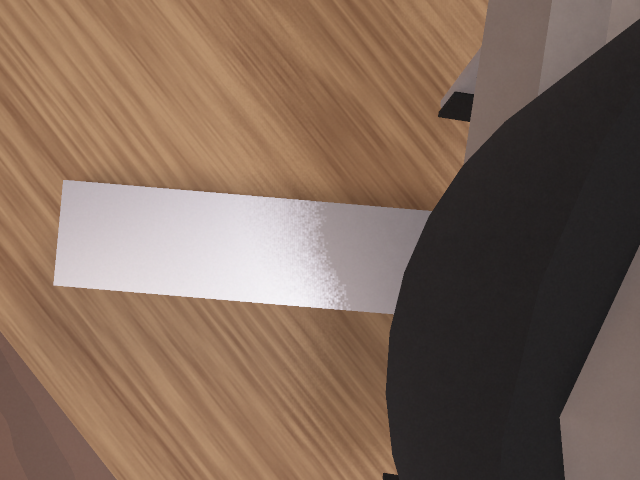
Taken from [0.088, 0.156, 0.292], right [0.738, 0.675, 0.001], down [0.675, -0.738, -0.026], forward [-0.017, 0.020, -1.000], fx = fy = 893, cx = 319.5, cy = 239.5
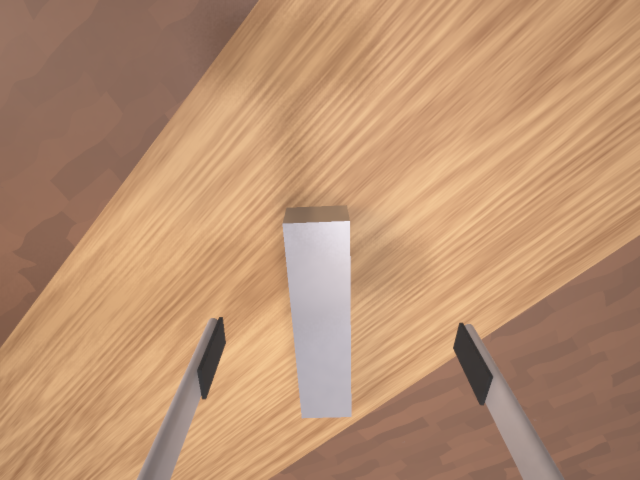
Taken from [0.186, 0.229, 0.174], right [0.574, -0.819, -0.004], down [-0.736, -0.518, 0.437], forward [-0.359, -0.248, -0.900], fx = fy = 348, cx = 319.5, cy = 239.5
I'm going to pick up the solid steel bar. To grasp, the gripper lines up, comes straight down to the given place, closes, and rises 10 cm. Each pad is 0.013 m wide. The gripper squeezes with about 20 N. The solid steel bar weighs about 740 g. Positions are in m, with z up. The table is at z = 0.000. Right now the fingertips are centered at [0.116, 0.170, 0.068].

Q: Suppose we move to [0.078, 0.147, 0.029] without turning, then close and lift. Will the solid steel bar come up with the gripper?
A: No

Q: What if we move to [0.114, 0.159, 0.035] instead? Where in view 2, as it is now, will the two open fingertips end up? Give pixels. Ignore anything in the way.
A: [258, 297] and [444, 301]

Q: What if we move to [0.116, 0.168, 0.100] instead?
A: [202, 403] and [495, 409]

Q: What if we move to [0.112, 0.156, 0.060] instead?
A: [254, 337] and [467, 342]

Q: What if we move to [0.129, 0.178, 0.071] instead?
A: [220, 302] and [468, 308]
